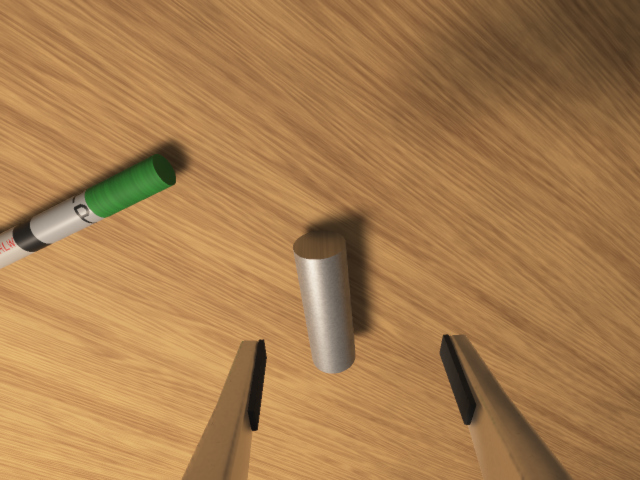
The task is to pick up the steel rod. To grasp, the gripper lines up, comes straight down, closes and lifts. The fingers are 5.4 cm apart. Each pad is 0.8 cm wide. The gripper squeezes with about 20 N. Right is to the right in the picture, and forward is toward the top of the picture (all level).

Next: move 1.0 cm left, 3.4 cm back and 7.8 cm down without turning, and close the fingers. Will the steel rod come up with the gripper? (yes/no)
no

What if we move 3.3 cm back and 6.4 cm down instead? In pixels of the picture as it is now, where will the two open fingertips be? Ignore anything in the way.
[284, 294] and [393, 291]

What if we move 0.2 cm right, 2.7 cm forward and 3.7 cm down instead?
[276, 212] and [430, 208]
